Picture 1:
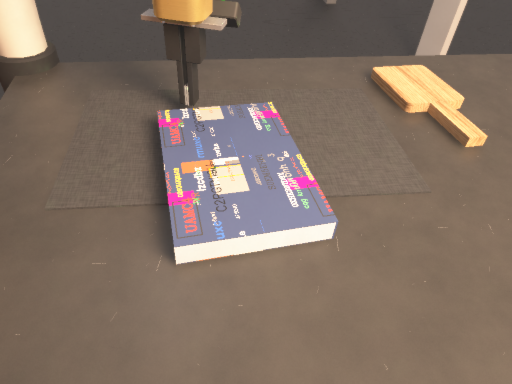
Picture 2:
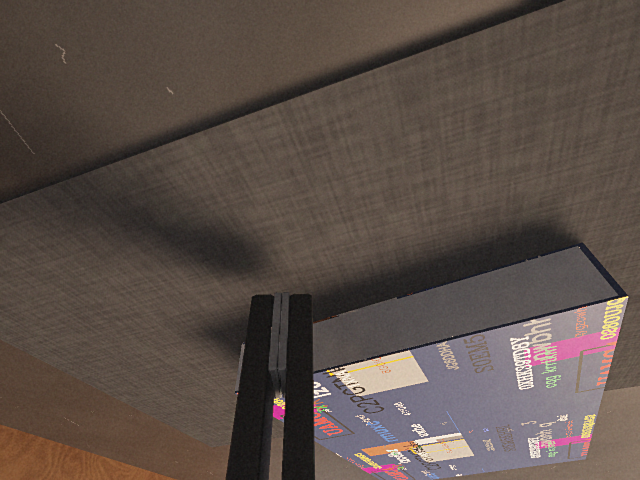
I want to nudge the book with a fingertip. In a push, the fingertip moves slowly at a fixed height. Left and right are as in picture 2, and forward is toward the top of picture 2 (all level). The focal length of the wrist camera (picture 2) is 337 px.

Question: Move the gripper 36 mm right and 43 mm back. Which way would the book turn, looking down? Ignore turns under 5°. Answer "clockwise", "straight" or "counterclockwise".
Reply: straight

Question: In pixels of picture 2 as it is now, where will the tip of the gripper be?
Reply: (374, 365)

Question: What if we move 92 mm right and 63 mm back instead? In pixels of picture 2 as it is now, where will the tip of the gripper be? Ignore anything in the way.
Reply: (486, 380)

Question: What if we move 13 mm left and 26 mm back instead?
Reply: (256, 348)

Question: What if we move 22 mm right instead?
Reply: (346, 307)

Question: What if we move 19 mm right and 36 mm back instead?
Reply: (336, 357)
